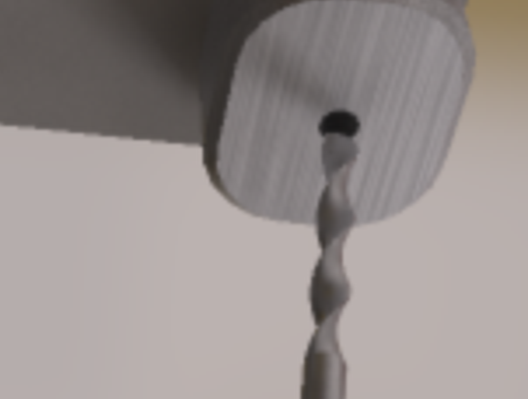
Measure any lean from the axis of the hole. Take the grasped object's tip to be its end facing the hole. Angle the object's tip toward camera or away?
away
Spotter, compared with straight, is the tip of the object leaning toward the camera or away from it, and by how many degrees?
Toward the camera, 3°
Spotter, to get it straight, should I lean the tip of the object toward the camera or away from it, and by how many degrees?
Away from the camera, 3°
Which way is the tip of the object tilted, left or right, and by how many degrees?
Right, 9 degrees
